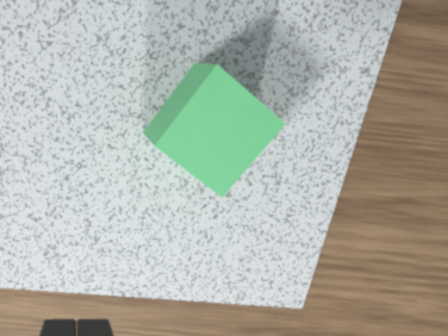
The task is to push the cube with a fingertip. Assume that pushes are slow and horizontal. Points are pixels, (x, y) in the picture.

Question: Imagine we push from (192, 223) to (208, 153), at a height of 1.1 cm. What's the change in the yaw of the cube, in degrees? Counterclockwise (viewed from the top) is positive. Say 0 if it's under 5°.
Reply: 14
